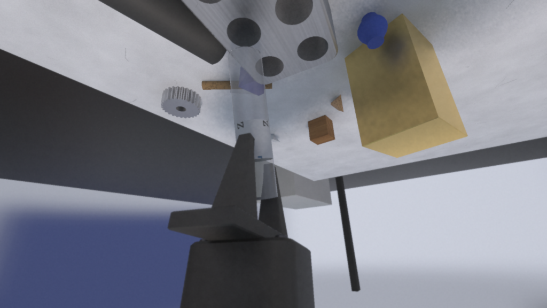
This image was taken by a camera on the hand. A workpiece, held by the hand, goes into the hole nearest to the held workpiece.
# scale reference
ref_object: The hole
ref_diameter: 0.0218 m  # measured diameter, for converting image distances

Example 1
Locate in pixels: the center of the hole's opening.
[244, 33]

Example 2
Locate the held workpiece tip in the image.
[244, 55]

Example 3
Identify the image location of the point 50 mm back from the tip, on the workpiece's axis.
[253, 136]

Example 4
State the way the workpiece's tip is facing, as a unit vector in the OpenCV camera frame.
[-0.11, -0.99, 0.11]

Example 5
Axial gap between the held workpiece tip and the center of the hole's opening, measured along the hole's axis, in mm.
18.9 mm

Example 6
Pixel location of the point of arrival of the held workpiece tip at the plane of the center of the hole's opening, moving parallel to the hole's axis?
[244, 32]

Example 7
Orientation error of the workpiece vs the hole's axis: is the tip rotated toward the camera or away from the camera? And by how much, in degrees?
toward, 14°

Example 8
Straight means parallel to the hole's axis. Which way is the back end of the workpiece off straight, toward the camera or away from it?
Away from the camera, by 14°.

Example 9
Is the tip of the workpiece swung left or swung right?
It's swung left.

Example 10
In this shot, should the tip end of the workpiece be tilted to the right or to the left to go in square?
It should be tilted to the right.

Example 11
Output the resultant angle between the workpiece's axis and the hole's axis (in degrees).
15°
